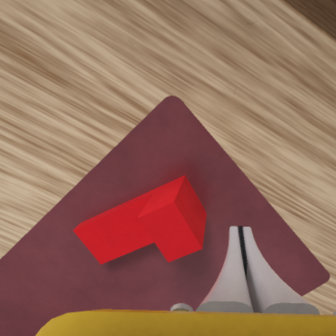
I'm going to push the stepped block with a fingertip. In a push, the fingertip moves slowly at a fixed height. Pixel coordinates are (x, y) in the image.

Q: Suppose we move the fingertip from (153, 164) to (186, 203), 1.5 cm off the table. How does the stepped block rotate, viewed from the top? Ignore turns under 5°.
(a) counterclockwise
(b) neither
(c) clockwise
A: c
